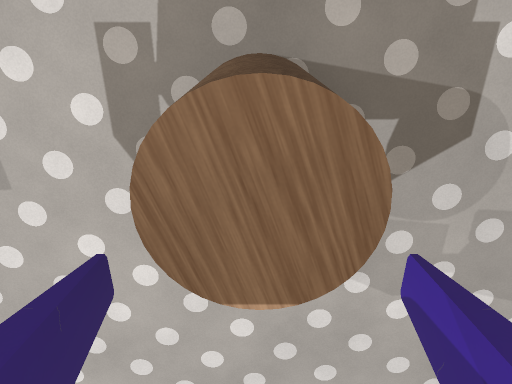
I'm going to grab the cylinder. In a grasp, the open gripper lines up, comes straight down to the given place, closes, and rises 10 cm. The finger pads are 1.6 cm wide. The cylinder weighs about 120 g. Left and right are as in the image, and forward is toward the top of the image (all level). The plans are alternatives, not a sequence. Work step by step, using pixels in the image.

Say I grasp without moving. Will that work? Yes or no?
Open fingertips: (110, 273) and (403, 274)
Their height above the table: 5.3 cm
Way in: clear.
The fingers overlap it by 2.5 cm from their tips.
They meet a corner or a slope.
That's too steep for friction to hold.
Answer: No

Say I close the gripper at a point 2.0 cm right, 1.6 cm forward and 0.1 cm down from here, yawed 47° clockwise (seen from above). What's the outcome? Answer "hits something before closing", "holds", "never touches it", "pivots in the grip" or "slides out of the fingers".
Open fingertips: (209, 117) and (407, 315)
Their height above the table: 5.1 cm
Way in: a finger hits the cylinder at (172, 164).
Answer: hits something before closing
